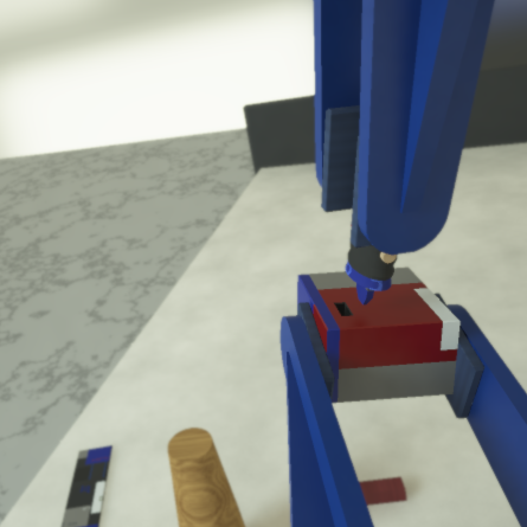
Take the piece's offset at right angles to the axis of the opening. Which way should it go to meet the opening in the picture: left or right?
Left
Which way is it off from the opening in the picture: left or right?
Right
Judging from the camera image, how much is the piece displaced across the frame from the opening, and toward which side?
3 mm toward the right
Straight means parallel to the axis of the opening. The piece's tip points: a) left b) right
a
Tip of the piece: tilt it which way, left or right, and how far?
7° to the right
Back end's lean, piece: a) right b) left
a
